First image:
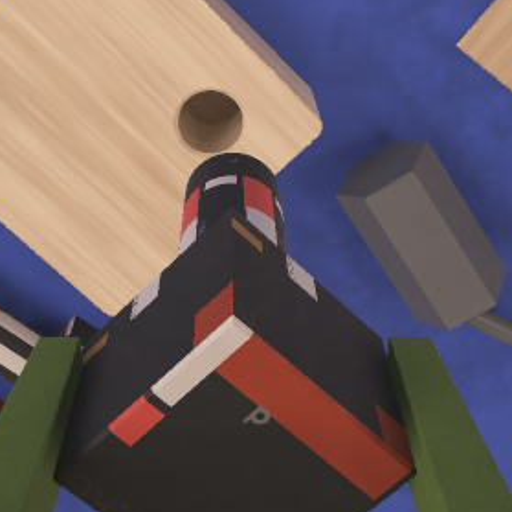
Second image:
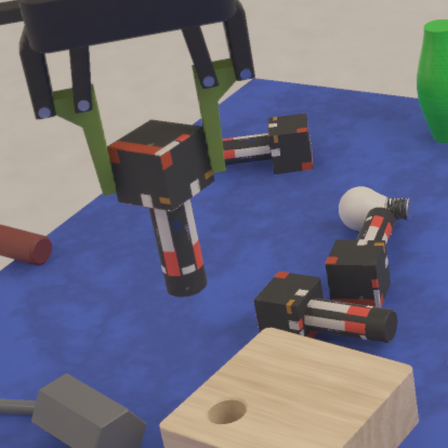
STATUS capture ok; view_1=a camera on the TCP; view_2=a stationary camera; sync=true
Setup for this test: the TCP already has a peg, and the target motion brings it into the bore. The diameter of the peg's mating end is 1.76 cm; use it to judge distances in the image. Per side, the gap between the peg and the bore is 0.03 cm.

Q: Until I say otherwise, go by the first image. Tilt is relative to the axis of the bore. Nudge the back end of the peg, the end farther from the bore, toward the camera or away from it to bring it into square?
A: Toward the camera
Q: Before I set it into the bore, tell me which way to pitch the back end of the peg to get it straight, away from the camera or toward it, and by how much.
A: Toward the camera by 3°
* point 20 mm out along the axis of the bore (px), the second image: [219, 375]
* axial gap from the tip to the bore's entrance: 75.3 mm
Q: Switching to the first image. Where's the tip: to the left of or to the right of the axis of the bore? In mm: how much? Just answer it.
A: right, 5.7 mm
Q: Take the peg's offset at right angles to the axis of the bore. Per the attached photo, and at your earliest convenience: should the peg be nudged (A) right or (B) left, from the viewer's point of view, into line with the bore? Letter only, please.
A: B
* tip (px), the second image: [187, 287]
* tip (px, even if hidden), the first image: [232, 194]
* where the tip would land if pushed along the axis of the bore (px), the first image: [233, 88]
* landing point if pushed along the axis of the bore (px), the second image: [215, 426]
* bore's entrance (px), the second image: [226, 410]
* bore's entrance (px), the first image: [210, 123]
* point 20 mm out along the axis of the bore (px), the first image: [208, 147]
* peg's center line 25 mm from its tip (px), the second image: [176, 236]
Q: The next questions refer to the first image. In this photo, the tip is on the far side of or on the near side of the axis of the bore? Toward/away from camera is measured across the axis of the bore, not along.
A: near side
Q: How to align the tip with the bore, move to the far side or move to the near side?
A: far side
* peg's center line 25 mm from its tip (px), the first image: [233, 261]
